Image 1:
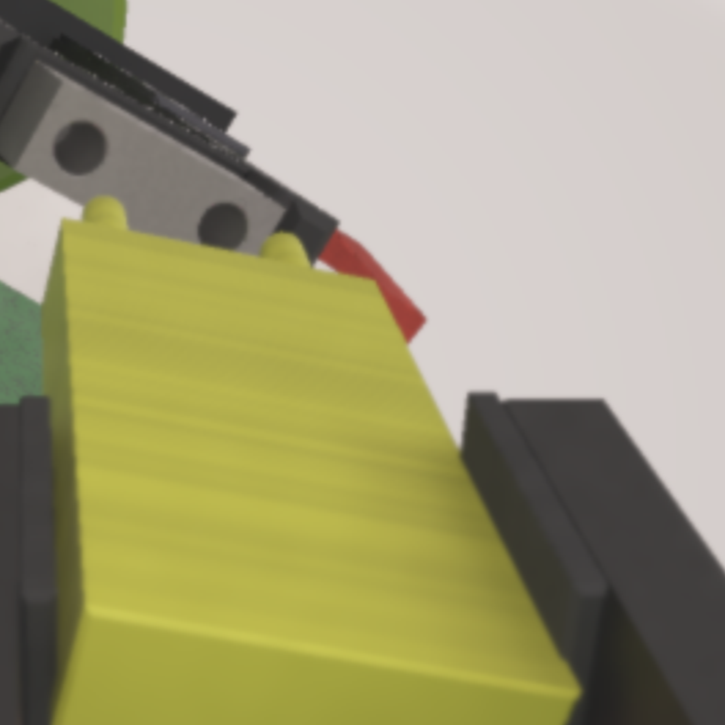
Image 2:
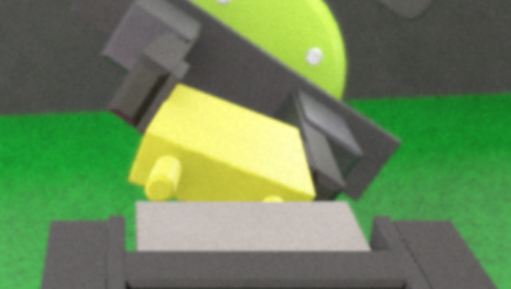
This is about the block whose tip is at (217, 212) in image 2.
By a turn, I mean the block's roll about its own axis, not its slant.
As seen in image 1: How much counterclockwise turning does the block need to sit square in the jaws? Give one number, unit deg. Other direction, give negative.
13
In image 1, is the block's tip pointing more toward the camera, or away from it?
away
